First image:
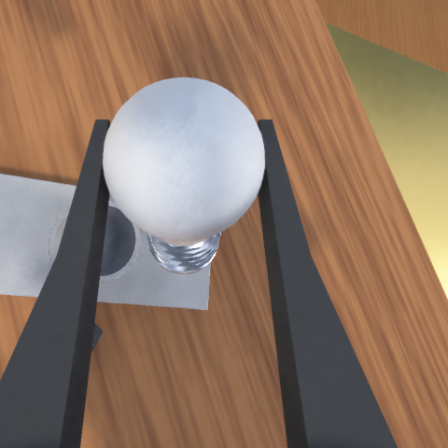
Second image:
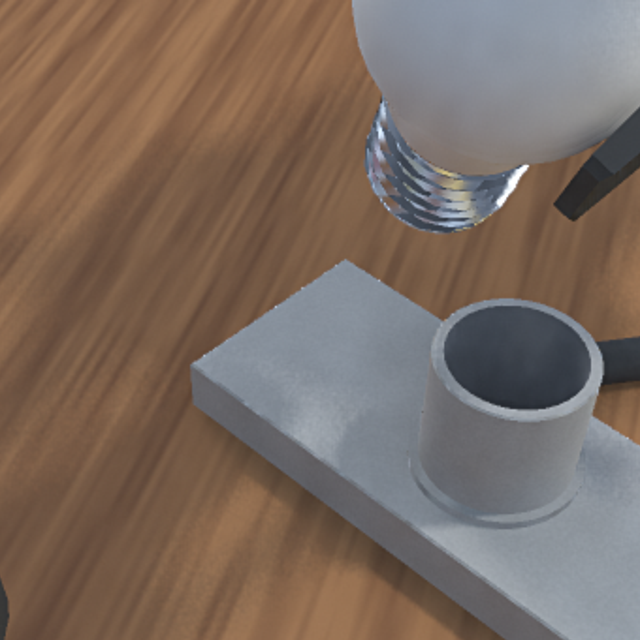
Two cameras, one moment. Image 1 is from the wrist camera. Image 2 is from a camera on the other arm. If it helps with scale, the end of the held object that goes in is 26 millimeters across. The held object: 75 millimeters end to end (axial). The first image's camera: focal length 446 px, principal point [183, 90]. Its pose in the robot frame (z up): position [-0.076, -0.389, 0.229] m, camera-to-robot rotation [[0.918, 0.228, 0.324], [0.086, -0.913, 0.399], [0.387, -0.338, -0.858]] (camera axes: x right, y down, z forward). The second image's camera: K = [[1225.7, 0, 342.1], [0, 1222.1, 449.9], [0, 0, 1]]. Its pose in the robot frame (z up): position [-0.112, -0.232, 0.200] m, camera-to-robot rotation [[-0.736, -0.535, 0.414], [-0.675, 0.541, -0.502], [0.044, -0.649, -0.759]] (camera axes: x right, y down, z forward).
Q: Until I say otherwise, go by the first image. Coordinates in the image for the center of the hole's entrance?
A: [103, 239]

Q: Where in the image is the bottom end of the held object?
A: [183, 239]

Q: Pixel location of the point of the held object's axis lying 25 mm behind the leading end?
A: [183, 206]

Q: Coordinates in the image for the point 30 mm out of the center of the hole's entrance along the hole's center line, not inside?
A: [123, 235]

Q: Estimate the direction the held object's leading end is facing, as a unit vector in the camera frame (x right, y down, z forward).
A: [0.00, 0.66, 0.75]

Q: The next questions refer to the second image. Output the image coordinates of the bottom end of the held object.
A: [437, 165]

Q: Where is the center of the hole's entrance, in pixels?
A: [517, 355]

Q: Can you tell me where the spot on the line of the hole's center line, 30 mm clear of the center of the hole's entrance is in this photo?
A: [545, 226]

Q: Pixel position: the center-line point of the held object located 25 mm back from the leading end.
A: [470, 97]

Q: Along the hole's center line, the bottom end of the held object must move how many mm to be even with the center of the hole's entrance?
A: 31.0 mm

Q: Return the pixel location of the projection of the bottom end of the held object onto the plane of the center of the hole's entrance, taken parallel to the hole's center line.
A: [420, 300]

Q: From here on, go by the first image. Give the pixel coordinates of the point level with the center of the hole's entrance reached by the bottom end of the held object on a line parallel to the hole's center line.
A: [155, 243]

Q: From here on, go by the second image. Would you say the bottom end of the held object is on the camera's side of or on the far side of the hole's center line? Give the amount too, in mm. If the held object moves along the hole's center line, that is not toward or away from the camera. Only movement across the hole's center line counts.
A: 10.8 mm to the far side

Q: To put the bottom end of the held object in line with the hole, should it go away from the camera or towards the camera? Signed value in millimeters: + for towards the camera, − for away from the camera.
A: 10.8

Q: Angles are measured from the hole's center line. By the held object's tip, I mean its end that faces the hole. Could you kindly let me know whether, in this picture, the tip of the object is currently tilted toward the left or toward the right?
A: The tip is tilted toward the left.

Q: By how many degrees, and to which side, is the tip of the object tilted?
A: 9.8° to the left

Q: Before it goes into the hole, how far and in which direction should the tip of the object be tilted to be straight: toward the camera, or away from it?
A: 28.5° toward the camera

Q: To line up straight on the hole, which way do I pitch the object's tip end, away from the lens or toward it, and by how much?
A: Toward the lens, 28.5°
